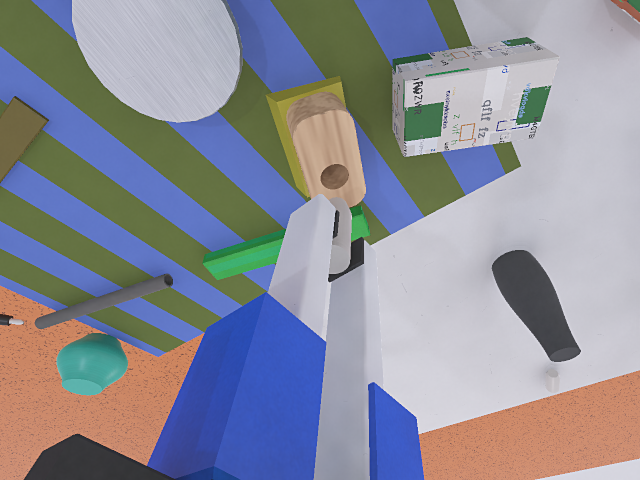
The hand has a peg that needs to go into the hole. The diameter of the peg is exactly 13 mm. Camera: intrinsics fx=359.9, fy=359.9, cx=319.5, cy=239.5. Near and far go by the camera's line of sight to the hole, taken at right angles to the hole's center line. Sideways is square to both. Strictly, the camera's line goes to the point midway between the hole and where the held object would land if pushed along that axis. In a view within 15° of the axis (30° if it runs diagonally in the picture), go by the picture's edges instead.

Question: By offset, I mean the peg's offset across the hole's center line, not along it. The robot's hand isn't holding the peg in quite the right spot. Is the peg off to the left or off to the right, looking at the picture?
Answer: It's off to the left.
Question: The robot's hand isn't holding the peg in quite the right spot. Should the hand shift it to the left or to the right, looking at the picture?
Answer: It should shift it to the right.
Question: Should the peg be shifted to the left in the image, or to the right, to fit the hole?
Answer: It should be shifted to the right.
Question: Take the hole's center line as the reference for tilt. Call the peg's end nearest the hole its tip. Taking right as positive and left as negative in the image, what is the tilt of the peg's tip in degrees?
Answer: 14°
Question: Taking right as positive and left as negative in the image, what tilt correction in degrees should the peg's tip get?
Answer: -14°
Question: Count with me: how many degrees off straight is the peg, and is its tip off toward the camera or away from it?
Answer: 11 degrees, away from the camera.
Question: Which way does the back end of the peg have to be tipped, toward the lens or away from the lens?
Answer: Away from the lens
